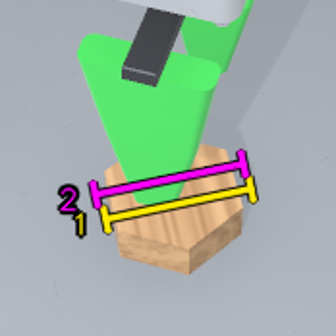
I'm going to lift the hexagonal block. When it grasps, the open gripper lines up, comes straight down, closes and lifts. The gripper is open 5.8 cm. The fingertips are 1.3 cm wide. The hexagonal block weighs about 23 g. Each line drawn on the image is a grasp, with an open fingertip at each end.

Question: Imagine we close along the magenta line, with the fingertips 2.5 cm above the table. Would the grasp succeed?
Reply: No.
